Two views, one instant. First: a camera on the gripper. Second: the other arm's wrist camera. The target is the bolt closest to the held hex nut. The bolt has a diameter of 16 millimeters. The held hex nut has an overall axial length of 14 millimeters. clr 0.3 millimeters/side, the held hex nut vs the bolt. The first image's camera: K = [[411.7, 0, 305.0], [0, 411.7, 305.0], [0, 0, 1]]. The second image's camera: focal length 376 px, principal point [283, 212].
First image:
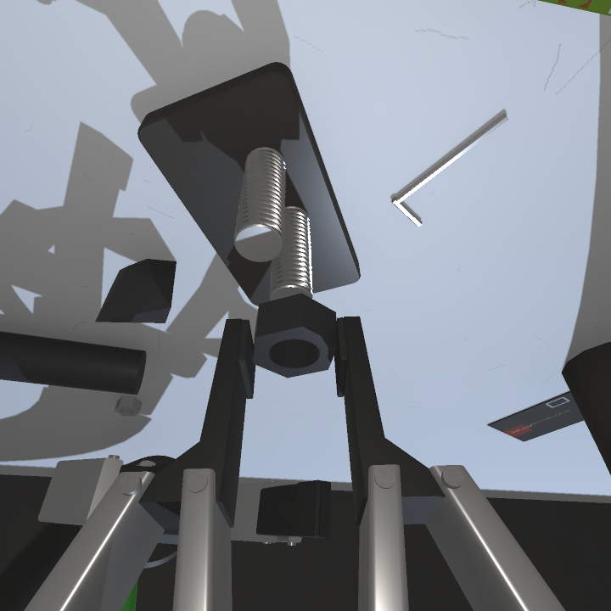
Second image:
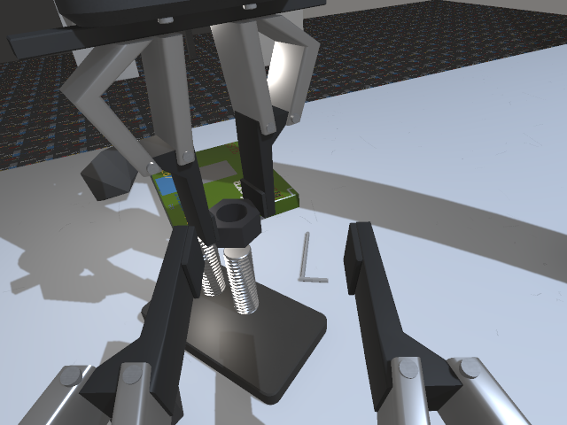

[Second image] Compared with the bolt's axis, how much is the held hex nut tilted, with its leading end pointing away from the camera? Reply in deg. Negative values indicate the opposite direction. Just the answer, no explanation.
0
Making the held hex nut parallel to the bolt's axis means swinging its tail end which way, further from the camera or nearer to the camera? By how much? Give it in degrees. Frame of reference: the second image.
0°
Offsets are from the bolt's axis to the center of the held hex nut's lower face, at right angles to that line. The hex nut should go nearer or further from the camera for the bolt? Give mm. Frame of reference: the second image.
Nearer, 2 mm.
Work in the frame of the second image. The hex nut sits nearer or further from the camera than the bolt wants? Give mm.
Further, 2 mm.
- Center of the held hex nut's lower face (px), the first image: [294, 321]
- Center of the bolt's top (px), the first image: [291, 300]
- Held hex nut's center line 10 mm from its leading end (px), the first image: [294, 345]
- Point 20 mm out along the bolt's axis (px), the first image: [290, 346]
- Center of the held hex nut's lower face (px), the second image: [235, 232]
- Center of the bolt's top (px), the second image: [237, 249]
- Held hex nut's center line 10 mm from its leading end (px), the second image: [232, 218]
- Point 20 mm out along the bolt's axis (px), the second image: [232, 220]
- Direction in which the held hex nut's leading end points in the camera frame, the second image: [0.05, 0.80, 0.59]
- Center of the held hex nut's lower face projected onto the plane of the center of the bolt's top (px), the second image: [237, 247]
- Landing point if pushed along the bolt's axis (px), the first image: [294, 298]
